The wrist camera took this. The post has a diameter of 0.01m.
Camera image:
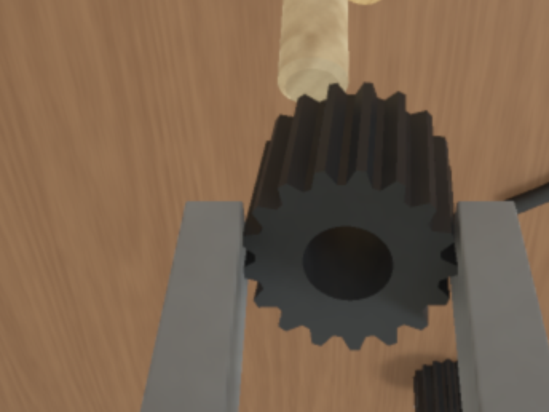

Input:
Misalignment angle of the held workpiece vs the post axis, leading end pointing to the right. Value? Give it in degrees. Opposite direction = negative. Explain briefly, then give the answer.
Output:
Leading end at [356, 164]
20 mm back along its center line: [347, 262]
If it were straight, that would be at [358, 303]
The difference has a component of 11.4 px to the left
At about 8.7 px/mm, that's 11.4 / 8.7 = 1.3 mm
Its rear end leans asin(1.3 / 20) = 4° that way, so its leading end points to the right
=> 4
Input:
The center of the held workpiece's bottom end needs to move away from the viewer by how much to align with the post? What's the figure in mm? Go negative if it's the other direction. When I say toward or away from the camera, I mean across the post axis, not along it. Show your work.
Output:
Leading end at [356, 164], post at [312, 87]
Gap along the axis ≈ 11.8 mm
Pushed straight on, it lands at [356, 97]
Its miss has a component of 9.0 px away from the viewer
Scale that way ≈ 4.74 px/mm
Offset = 9.0 / 4.74 = 1.9 mm
=> -1.9
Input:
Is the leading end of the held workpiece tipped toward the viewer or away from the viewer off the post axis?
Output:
Away
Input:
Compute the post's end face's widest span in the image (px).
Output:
55 px
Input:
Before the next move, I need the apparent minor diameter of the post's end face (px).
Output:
37 px
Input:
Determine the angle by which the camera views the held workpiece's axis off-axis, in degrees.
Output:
33°
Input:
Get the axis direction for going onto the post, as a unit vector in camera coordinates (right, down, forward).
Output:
[0.01, -0.66, 0.75]
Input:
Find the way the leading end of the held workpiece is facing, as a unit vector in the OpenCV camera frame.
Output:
[0.07, -0.36, 0.93]
